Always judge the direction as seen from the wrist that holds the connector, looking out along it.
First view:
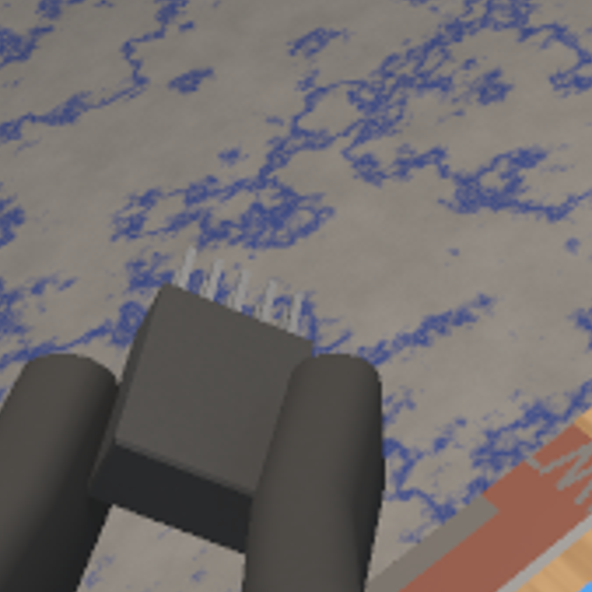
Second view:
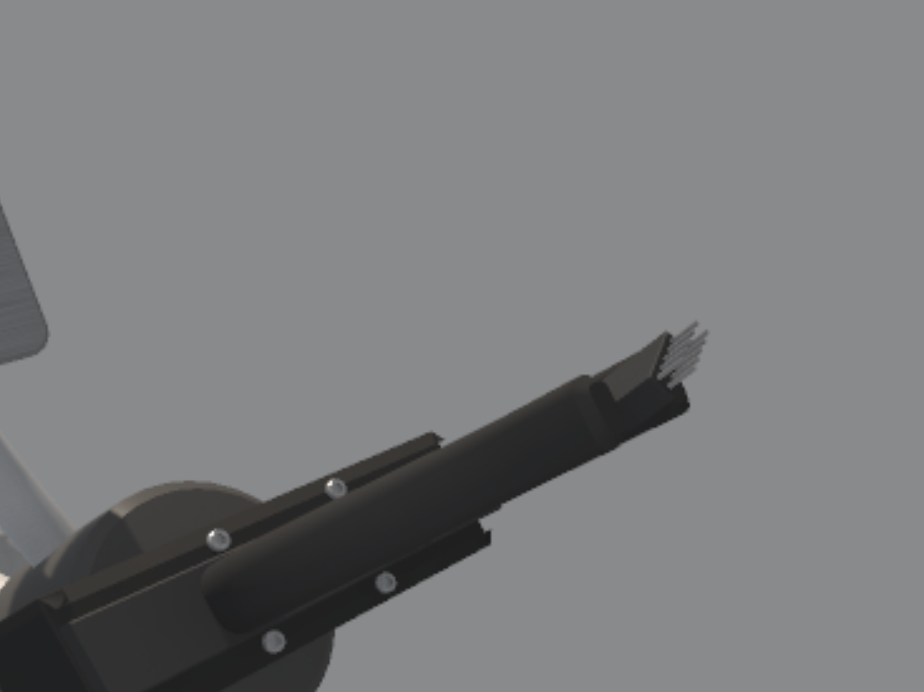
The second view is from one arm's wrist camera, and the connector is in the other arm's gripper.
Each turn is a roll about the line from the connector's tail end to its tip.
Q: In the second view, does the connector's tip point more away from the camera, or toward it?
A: toward

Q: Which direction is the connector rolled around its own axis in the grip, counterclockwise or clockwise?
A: clockwise

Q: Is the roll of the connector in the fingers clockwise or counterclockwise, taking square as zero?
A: clockwise
